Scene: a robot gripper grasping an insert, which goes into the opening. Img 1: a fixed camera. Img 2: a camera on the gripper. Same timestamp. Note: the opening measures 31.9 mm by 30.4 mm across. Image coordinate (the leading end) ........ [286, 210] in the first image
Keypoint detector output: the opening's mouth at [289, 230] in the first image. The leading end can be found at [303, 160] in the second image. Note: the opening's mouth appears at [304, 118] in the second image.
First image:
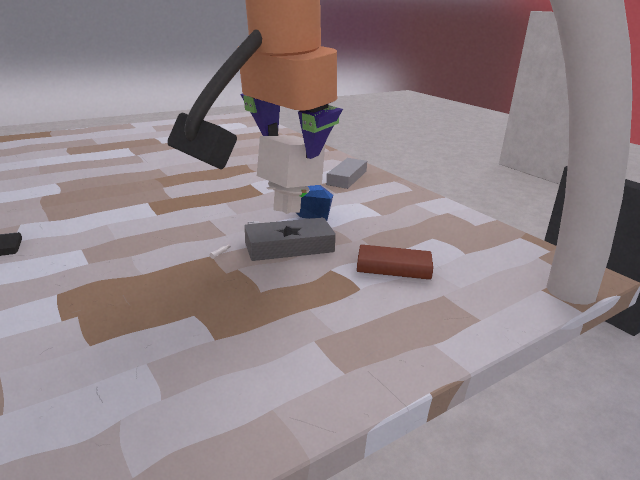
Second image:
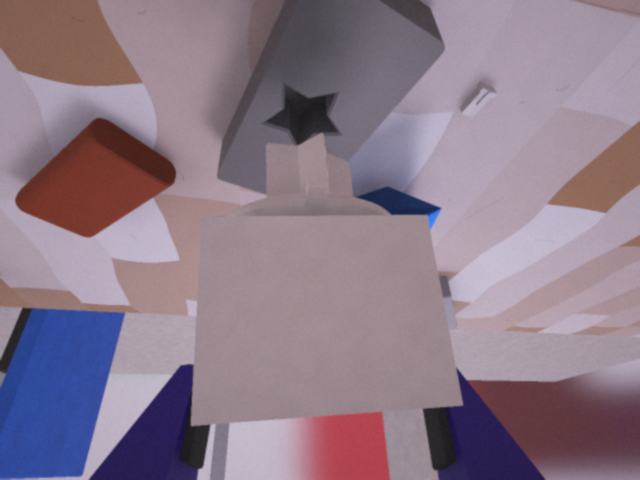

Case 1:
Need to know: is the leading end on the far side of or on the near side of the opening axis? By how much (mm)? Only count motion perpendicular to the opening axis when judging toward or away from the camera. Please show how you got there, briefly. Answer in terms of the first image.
The first image: leading end at [286, 210], opening at [289, 230]
The second image: leading end at [303, 160], opening at [304, 118]
Let g be the gap along the axis, d the offset away from the first image's camera, and s the offset to the right in the first image
s ≈ -3.7 mm
In the first image it looks 24.3 mm out along the axis: 0.9 g + 0.43 d = 24.3
In the second image it looks -0.5 mm across the axis (right is positive): 0.74 d - 0.67 s = -0.5
Solving: g = 28.9 mm, d = -4.0 mm
Final answer: Near side, 4.0 mm
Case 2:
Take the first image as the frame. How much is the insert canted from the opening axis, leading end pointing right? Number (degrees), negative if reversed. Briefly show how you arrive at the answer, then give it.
Leading end at [286, 210]
50 mm back along its center line: [289, 168]
If it were straight, that would be at [286, 169]
The difference has a component of 3.2 px right
At about 0.88 px/mm, that's 3.2 / 0.88 = 3.6 mm
Its back end leans asin(3.6 / 50) = 4° that way, so its leading end points left
Final answer: -4
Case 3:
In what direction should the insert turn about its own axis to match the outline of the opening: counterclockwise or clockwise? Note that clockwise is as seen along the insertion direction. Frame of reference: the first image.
Clockwise
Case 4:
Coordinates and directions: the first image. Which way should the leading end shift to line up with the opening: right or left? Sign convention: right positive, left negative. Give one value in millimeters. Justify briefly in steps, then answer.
Leading end at [286, 210], opening at [289, 230]
Gap along the axis ≈ 28.9 mm
Pushed straight in, it lands at [286, 232]
Its miss has a component of 3.1 px left
Scale that way ≈ 0.83 px/mm
Offset = 3.1 / 0.83 = 3.7 mm
Final answer: 3.7
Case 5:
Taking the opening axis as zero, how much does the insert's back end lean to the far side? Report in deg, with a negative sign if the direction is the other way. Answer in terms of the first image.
7
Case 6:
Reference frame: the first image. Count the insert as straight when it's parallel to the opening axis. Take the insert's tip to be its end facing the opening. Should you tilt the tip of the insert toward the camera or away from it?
away
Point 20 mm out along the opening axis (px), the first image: [289, 215]
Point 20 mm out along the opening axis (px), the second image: [305, 153]
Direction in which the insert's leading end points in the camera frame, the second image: [-0.07, -0.91, 0.41]
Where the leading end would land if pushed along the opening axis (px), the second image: [303, 107]
